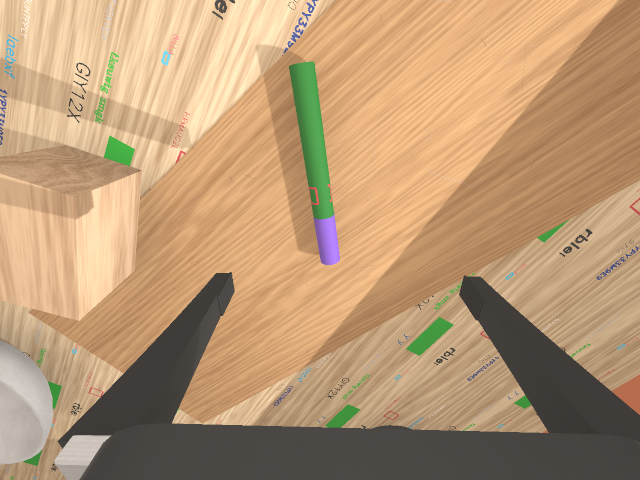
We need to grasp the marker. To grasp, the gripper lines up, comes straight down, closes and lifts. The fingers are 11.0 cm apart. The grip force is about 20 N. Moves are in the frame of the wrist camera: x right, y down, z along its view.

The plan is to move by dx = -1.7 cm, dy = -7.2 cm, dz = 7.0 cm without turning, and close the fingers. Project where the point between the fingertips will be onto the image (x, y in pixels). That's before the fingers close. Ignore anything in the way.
(314, 169)

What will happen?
It's held firmly, and lifts cleanly.
